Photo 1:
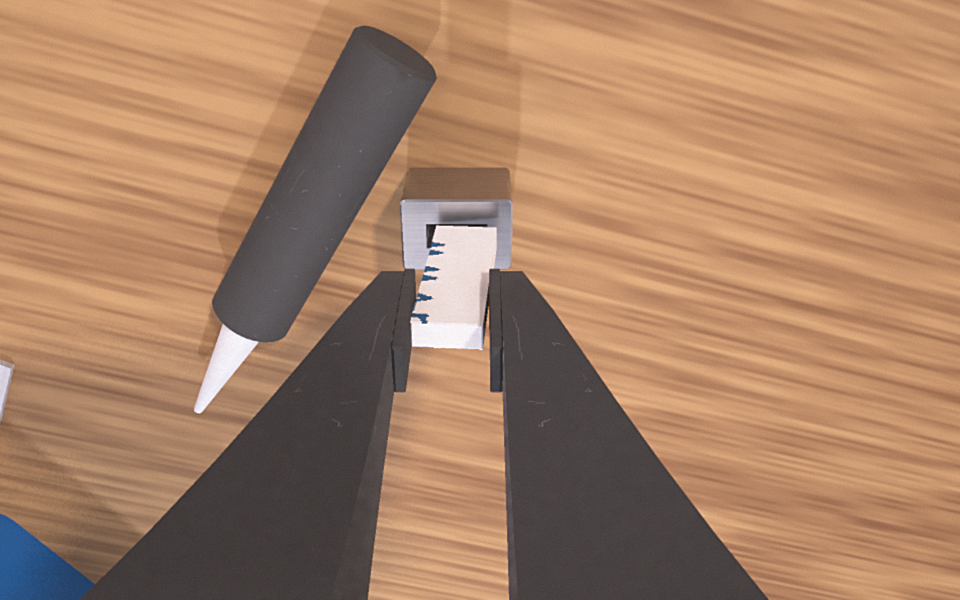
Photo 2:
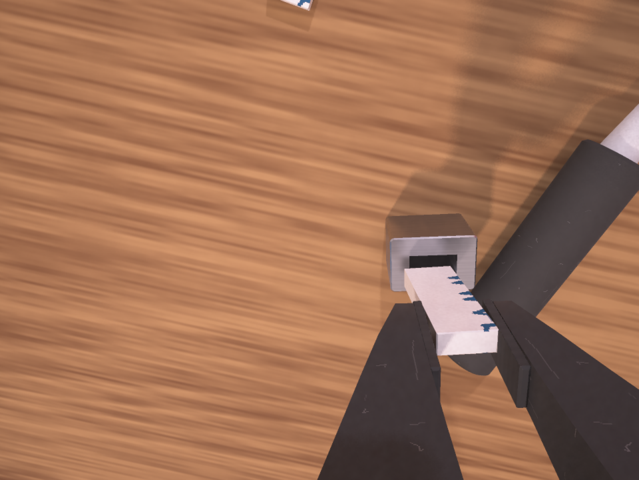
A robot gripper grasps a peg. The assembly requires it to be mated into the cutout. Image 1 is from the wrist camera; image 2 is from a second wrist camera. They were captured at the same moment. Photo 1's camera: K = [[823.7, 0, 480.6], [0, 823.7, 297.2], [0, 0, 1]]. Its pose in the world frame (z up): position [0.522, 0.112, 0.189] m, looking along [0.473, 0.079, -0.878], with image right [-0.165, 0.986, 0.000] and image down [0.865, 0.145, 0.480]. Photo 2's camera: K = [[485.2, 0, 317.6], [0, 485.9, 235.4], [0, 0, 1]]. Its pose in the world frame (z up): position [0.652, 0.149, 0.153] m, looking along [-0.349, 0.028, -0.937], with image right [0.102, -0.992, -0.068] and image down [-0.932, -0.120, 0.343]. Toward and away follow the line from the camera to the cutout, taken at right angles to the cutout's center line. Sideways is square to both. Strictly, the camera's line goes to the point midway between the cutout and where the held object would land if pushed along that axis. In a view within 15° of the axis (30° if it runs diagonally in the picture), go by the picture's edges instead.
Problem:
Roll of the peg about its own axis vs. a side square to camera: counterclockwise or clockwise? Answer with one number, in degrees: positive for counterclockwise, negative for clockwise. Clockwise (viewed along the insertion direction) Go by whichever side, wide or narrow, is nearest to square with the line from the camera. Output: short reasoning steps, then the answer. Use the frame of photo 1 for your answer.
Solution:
Across its tip, its midline runs from (437, 236) to (496, 238)
Square to the camera, that would run from (437, 231) to (495, 243)
So it's rolled about 11° counterclockwise
So: 11
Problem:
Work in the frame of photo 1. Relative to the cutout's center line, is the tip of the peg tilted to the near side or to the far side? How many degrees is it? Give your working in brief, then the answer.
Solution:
Tip at (466, 237)
30 mm back along its center line: (451, 311)
If it were straight, that would be at (464, 304)
The difference has a component of 8.1 px to the far side
At about 4.68 px/mm, that's 8.1 / 4.68 = 1.7 mm
Its back end leans asin(1.7 / 30) = 3° that way, so its tip points to the near side
So: near side, 3°
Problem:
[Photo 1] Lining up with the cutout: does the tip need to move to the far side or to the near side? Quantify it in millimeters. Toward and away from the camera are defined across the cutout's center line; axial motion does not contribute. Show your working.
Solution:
Photo 1: tip at (466, 237), cutout at (456, 236)
Photo 2: tip at (427, 276), cutout at (433, 264)
Let g be the gap along the axis, d the offset away from photo 1's camera, and s the offset to the right in photo 1
s ≈ 2.2 mm
In photo 1 it looks 0.1 mm out along the axis: 0.41 g + 0.91 d - 0.01 s = 0.1
In photo 2 it looks 2.4 mm out along the axis: 0.42 g - 0.83 d - 0.36 s = 2.4
Solving: g = 4.2 mm, d = -1.7 mm
So: far side, 1.7 mm
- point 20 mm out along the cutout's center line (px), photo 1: (454, 277)
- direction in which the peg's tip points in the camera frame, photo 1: [0.08, -0.52, 0.85]
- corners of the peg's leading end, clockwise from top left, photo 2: (404, 268), (449, 265), (449, 283), (404, 286)
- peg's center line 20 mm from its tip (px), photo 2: (445, 306)
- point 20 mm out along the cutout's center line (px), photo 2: (445, 296)
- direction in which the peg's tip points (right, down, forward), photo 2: [-0.01, -0.29, 0.96]
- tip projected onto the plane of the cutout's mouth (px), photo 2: (425, 270)
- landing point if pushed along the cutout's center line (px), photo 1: (467, 229)
